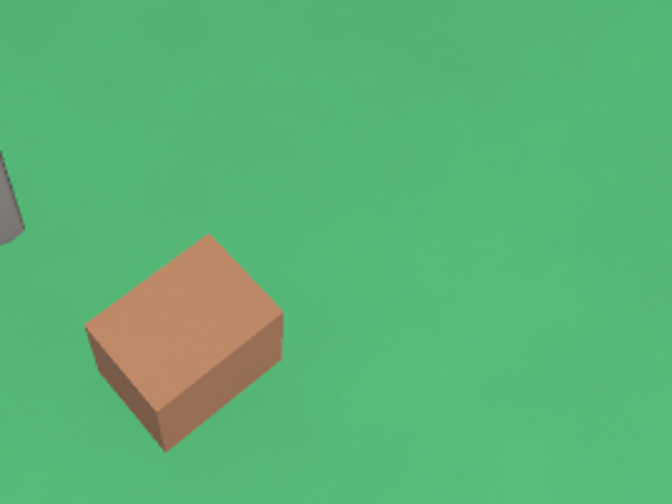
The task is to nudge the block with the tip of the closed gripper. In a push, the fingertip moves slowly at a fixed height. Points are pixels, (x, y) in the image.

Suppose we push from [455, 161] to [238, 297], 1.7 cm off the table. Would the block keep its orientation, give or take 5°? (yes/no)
yes
